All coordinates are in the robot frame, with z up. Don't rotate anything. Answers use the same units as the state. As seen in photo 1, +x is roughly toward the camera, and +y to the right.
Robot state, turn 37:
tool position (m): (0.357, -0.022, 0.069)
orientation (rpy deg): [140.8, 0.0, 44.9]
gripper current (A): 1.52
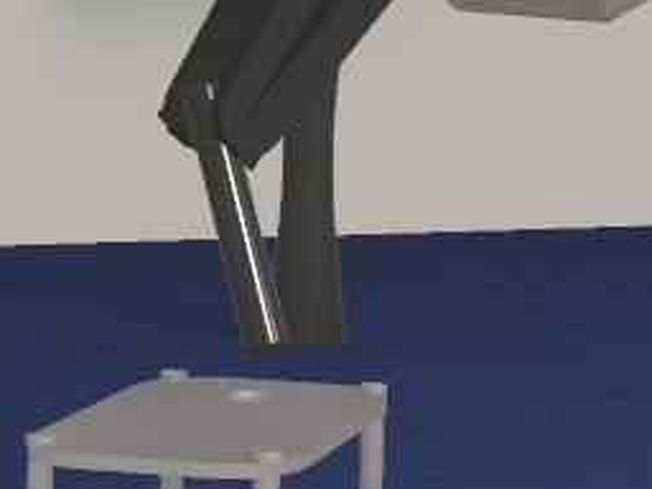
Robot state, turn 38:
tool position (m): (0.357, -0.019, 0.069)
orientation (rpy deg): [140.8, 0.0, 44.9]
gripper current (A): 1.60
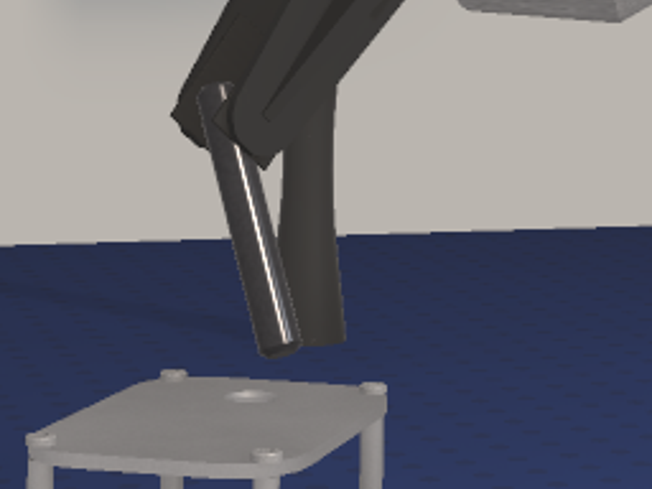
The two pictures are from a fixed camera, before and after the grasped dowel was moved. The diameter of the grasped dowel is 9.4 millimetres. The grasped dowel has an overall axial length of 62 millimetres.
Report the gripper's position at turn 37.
(0.357, -0.022, 0.069)
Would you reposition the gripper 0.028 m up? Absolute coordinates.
(0.357, -0.019, 0.097)
